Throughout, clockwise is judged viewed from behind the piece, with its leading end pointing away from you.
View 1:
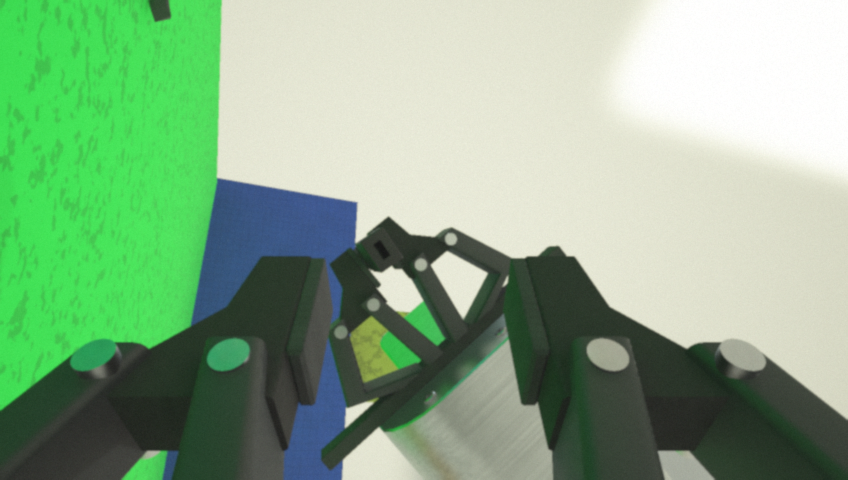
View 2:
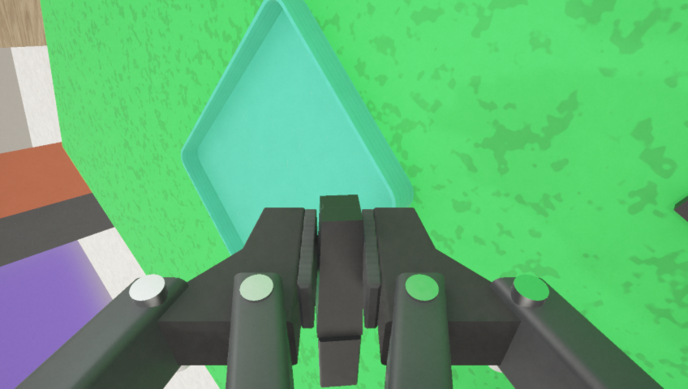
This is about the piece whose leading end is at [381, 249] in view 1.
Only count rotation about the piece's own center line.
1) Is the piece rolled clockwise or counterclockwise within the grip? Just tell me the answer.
counterclockwise
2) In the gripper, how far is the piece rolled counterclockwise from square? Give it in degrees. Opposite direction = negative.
+5
